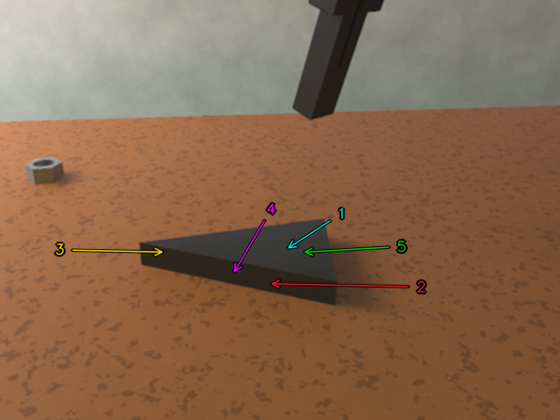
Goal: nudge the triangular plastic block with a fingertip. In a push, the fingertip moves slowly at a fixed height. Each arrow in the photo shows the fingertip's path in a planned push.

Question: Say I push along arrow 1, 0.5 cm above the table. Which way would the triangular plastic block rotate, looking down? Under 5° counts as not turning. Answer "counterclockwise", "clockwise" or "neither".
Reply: clockwise
